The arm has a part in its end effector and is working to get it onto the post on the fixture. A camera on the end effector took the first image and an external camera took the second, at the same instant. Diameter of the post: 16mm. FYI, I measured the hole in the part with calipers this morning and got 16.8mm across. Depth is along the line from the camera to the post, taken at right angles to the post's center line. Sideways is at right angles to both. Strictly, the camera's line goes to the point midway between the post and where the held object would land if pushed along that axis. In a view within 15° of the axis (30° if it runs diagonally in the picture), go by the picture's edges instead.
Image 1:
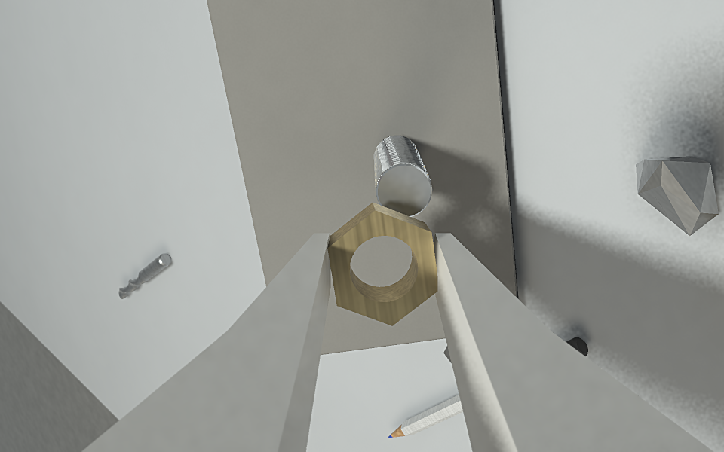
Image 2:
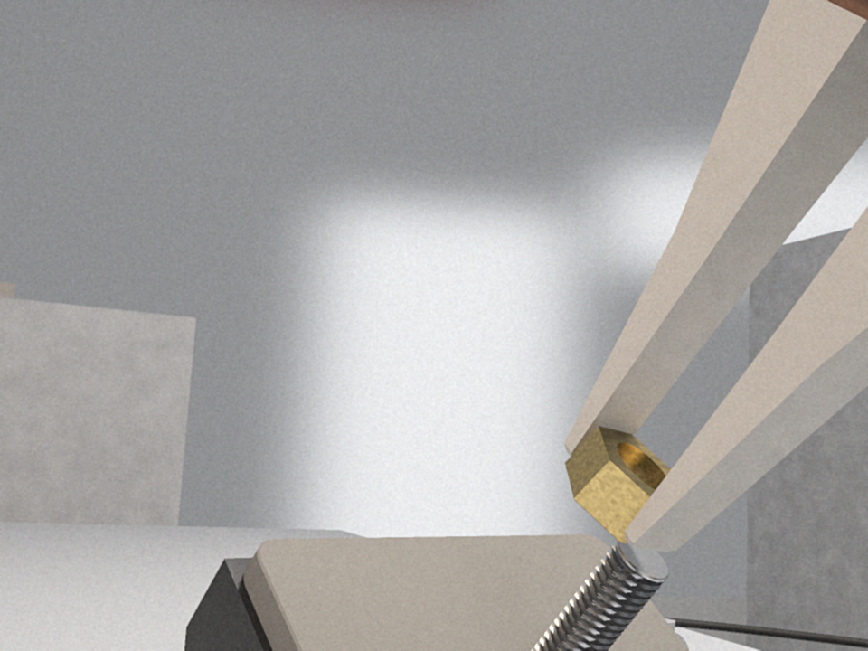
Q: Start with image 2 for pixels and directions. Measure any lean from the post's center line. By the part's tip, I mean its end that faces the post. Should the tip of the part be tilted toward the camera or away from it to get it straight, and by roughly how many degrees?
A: Away from the camera, 4°
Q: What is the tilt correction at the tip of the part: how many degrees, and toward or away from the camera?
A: 4° away from the camera
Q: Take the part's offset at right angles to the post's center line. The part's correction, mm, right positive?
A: 14.4 mm
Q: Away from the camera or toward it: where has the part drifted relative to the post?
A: Toward it
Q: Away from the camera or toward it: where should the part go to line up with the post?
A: Away from it
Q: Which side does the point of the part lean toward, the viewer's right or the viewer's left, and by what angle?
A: The viewer's left, 6°
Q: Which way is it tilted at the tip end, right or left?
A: left
